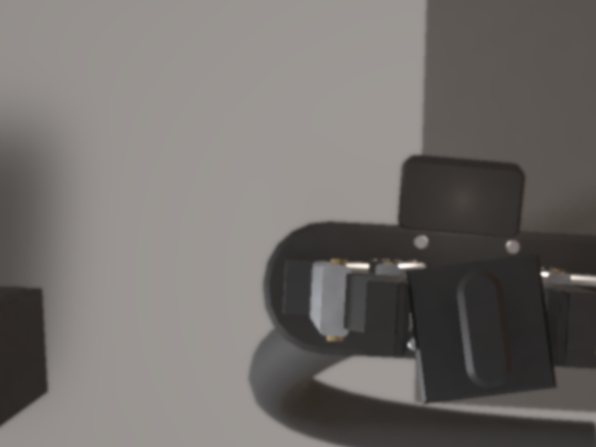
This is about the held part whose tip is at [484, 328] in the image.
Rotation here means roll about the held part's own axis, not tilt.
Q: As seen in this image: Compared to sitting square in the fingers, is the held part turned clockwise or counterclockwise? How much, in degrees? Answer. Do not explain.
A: Counterclockwise, 10 deg
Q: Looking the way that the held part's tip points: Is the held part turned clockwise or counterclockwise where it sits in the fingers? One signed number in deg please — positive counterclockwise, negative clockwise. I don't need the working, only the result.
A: -10
